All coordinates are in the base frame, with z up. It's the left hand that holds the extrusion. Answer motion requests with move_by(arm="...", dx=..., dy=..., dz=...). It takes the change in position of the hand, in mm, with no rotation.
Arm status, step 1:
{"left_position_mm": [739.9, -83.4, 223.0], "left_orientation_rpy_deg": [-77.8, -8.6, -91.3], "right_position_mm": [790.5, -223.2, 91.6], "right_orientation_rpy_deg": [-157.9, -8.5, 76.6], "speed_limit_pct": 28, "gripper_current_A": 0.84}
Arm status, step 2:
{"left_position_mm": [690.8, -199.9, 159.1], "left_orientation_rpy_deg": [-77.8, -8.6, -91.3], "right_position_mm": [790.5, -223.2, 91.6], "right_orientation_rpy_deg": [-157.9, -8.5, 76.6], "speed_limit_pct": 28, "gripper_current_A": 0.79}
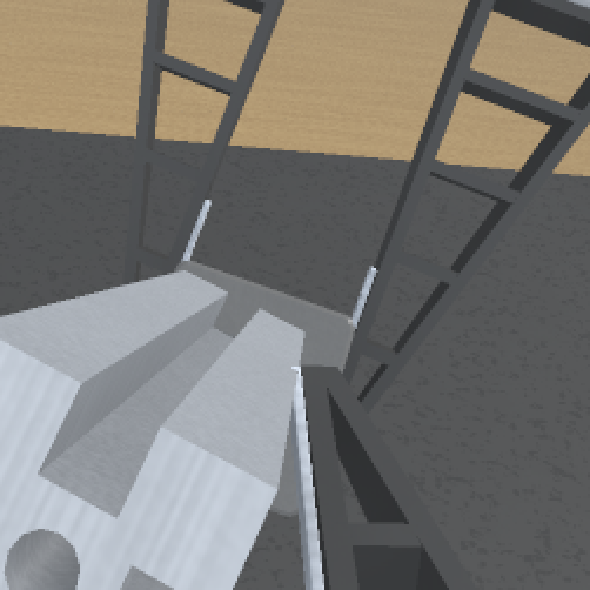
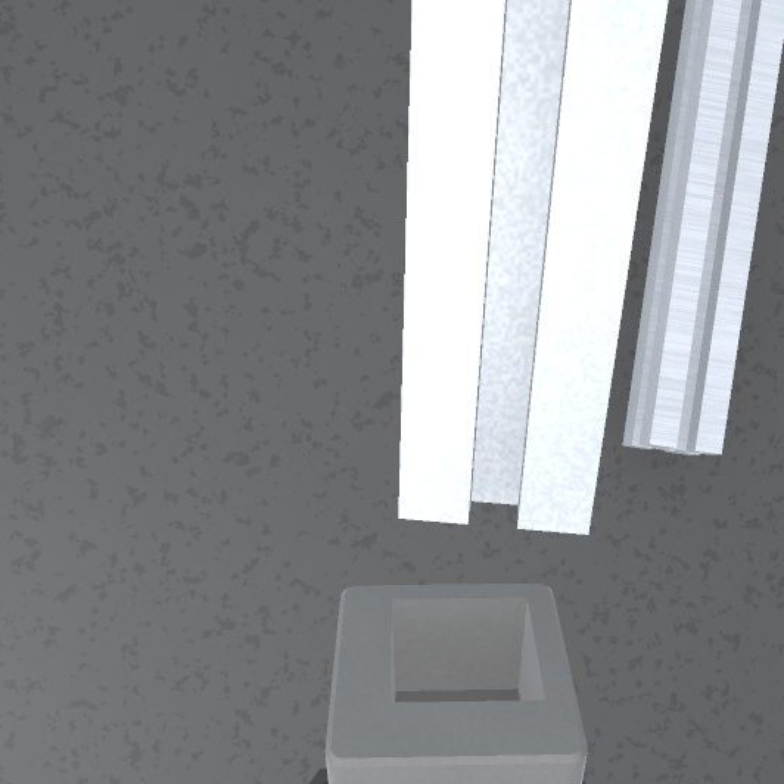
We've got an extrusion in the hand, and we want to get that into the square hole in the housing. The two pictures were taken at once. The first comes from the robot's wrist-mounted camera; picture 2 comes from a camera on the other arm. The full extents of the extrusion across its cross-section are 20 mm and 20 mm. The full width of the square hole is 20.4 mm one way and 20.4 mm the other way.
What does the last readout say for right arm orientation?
[-157.9, -8.5, 76.6]
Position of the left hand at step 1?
[739.9, -83.4, 223.0]
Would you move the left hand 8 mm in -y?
move_by(arm="left", dx=0.0, dy=-8.0, dz=0.0)
